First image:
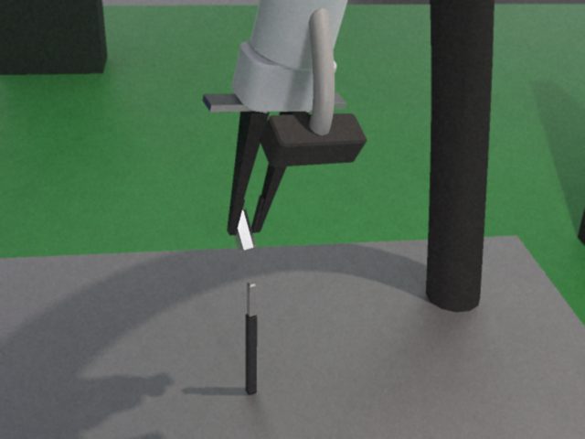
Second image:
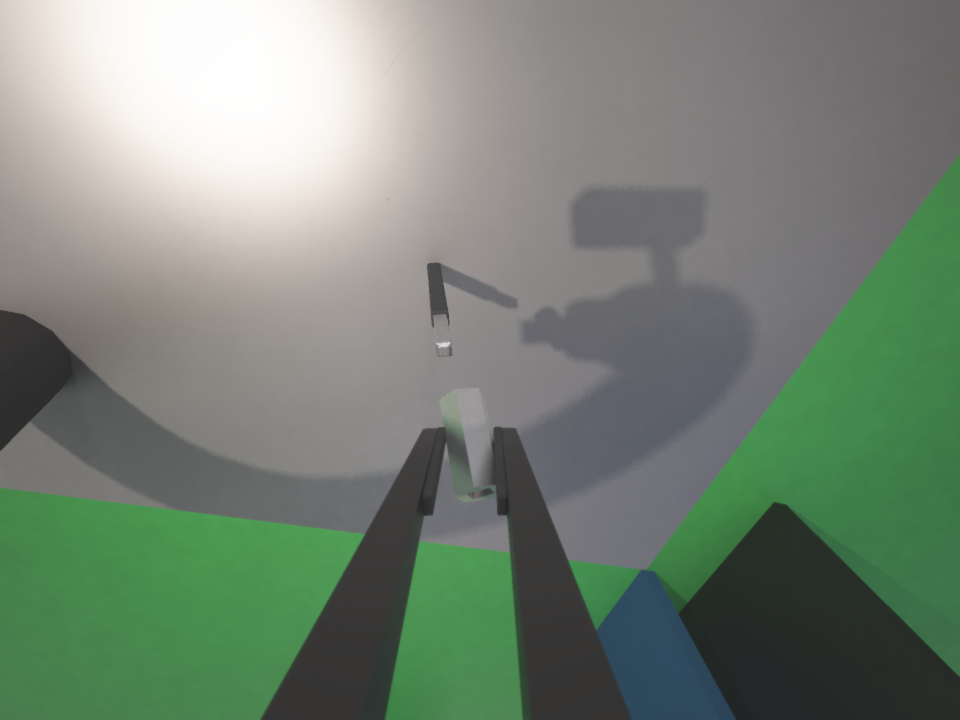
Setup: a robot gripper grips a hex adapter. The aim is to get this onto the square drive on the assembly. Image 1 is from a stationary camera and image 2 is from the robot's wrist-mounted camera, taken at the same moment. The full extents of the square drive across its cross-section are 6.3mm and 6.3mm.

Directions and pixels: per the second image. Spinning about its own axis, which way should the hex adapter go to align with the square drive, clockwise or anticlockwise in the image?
It should go clockwise.
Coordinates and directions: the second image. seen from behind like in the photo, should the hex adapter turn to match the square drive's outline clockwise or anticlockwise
clockwise
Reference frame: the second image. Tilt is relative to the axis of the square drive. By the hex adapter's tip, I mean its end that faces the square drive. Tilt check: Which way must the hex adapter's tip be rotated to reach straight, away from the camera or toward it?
The tip must be rotated 28° away from the camera.
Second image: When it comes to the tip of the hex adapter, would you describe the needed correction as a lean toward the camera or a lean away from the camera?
Away
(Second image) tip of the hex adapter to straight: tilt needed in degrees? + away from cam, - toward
+28°
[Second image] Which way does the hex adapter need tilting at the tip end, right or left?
Right
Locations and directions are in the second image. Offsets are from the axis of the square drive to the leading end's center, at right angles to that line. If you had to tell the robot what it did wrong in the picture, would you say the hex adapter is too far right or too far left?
I'd say it's too far right.
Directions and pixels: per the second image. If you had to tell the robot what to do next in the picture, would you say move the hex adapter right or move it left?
I'd say move it left.
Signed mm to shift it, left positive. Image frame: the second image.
3.9 mm
